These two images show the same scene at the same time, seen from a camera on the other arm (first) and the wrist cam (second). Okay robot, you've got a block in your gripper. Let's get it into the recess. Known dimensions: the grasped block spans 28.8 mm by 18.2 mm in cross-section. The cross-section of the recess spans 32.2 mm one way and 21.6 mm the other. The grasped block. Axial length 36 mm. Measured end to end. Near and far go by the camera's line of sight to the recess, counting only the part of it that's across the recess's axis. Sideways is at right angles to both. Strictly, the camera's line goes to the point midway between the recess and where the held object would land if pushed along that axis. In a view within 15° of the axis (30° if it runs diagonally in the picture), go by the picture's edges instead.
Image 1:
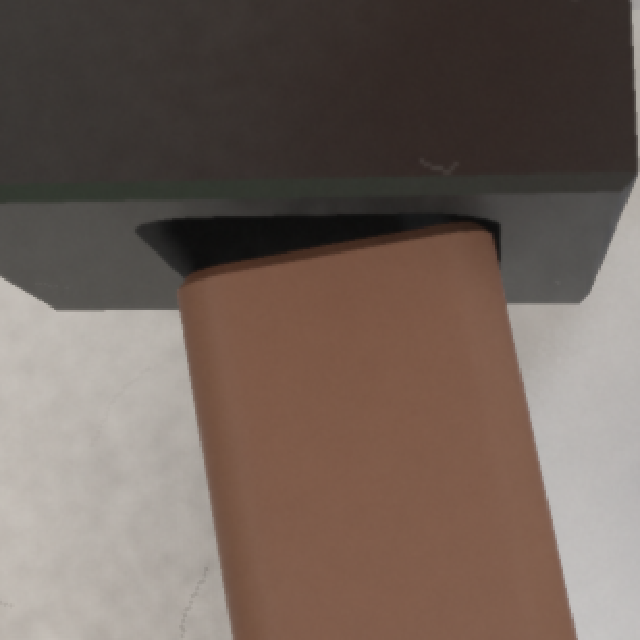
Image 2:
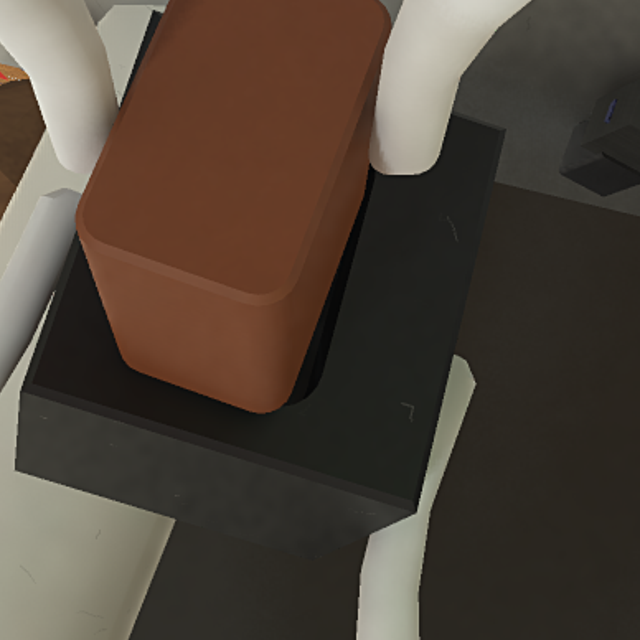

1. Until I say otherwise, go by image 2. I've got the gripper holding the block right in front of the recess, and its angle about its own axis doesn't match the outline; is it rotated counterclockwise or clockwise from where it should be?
It's rotated 5° clockwise from where it should be.

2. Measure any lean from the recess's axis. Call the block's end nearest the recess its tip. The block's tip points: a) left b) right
b

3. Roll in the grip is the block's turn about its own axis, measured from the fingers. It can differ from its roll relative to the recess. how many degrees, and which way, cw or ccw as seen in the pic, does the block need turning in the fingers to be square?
20° ccw

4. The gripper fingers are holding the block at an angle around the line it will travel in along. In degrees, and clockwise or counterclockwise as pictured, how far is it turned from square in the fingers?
20 degrees, clockwise

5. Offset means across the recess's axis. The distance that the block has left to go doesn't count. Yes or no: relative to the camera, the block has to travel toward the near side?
No
